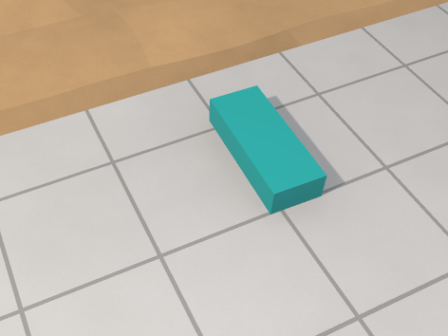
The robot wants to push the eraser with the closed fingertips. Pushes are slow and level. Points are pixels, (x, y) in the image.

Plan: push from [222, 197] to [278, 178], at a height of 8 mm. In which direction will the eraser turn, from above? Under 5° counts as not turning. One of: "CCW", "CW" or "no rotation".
CCW

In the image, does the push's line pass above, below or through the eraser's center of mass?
Below it

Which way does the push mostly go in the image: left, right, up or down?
right
